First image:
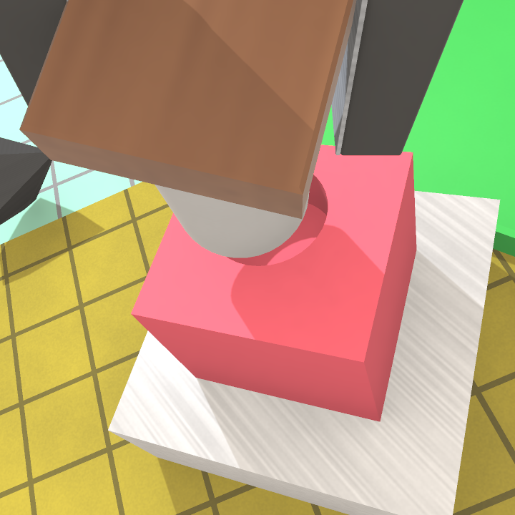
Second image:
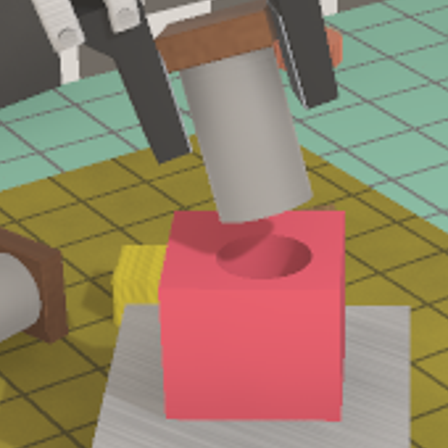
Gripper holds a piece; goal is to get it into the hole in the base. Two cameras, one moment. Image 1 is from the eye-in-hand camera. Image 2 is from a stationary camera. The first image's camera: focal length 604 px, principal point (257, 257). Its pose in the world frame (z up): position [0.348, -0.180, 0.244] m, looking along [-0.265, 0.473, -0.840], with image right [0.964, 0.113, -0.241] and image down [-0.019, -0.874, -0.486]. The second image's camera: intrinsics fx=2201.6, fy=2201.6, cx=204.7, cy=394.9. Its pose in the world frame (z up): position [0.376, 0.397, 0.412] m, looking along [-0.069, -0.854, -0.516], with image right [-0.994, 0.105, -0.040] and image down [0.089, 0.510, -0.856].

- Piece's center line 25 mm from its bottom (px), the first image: (225, 135)
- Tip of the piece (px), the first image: (241, 192)
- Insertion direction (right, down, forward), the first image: [0.24, 0.49, 0.84]
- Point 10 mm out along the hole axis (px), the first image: (254, 182)
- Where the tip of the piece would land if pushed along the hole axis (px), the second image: (267, 249)
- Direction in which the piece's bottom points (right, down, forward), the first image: [0.06, 0.22, 0.97]
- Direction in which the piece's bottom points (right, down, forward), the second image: [0.27, 0.93, 0.27]
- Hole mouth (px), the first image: (266, 211)

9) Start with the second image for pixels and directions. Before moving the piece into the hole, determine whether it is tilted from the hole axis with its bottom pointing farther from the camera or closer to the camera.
Closer

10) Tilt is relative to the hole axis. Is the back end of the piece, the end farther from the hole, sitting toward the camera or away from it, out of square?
Away from it

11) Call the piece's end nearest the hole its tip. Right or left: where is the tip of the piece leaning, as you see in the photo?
right

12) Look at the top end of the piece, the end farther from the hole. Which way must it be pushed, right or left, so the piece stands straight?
Right
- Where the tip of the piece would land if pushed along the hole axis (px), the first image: (257, 227)

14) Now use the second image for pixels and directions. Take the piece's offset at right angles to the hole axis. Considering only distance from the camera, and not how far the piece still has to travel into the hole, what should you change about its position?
Move it closer to the camera
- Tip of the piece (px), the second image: (266, 207)
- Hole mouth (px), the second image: (264, 256)
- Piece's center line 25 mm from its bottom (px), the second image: (241, 115)
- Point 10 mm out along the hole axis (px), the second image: (263, 222)

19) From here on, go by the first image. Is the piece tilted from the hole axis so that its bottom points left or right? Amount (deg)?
4° left

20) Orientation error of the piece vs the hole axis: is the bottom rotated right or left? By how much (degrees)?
4° left
